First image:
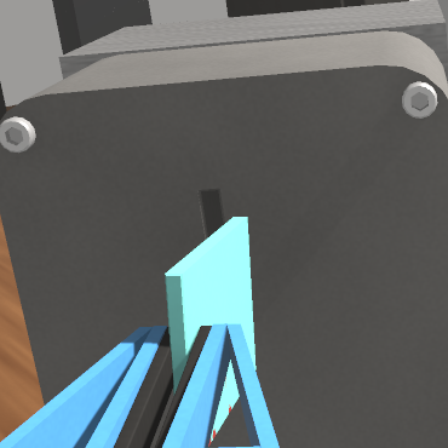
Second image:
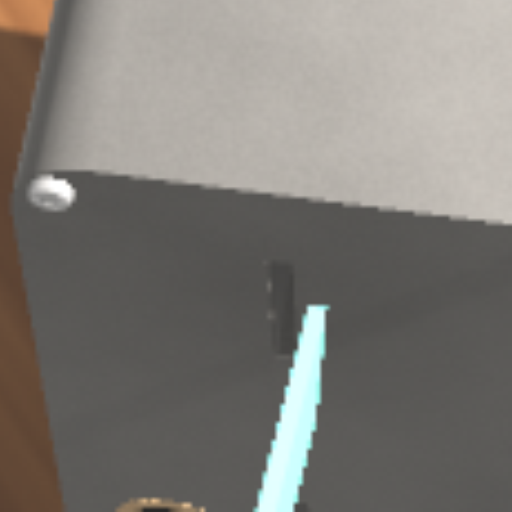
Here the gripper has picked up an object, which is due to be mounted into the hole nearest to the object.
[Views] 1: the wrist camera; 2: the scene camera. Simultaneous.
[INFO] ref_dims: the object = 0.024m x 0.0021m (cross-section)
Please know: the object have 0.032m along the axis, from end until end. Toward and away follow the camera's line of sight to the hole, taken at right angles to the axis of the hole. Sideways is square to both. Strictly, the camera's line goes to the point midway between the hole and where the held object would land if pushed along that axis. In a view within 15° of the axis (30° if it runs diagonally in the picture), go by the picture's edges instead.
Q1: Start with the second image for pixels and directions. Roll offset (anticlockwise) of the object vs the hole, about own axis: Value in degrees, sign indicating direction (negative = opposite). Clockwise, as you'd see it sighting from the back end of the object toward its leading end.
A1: -3
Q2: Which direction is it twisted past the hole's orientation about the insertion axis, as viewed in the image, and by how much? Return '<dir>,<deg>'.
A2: clockwise,3
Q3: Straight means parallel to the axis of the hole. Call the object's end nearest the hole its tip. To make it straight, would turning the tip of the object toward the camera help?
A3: Yes
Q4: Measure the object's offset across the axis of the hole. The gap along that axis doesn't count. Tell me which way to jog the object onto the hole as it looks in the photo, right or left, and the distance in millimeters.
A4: Left, 4.5 millimeters
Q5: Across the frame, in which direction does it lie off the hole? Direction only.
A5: right
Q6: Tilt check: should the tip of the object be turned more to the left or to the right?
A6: left
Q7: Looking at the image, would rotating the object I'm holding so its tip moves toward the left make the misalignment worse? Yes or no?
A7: No
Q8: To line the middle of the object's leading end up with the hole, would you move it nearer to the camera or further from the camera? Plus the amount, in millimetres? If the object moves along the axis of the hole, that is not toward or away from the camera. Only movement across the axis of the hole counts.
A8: Nearer, 2.5 mm
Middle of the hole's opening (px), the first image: [220, 266]
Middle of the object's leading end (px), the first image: [245, 293]
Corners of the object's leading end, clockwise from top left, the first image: [234, 216], [247, 216], [256, 368], [242, 368]
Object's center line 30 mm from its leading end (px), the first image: [185, 366]
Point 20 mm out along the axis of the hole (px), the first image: [193, 323]
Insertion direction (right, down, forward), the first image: [0.01, -0.30, 0.95]
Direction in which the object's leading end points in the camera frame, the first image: [0.09, -0.18, 0.98]
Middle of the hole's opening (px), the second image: [283, 312]
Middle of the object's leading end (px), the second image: [312, 361]
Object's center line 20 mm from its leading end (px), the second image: [276, 505]
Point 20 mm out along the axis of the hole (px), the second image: [257, 466]
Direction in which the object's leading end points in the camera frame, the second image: [0.23, -0.66, 0.72]
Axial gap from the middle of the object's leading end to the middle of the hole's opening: 4.5 mm
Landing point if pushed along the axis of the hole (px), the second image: [318, 327]
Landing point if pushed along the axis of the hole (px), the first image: [249, 282]
